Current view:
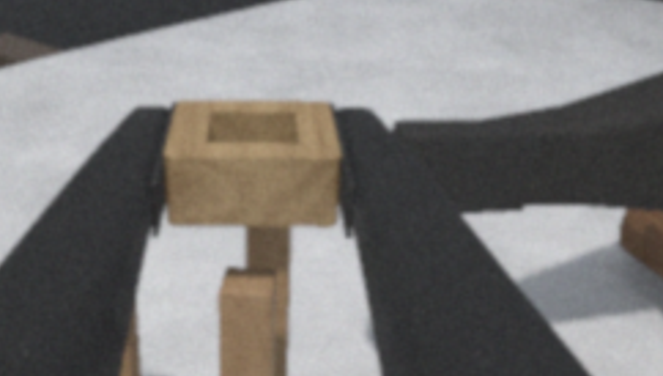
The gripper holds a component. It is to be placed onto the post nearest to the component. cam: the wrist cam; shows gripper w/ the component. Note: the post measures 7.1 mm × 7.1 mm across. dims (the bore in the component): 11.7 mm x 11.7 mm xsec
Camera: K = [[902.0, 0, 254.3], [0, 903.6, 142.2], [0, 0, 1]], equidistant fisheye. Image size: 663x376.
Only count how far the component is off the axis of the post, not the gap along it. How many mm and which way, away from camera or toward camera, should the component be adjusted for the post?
5.5 mm toward the camera.
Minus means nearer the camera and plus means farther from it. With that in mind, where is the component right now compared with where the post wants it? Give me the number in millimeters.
+5.5 mm
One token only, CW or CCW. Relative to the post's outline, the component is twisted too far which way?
CCW
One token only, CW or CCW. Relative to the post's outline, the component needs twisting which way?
CW
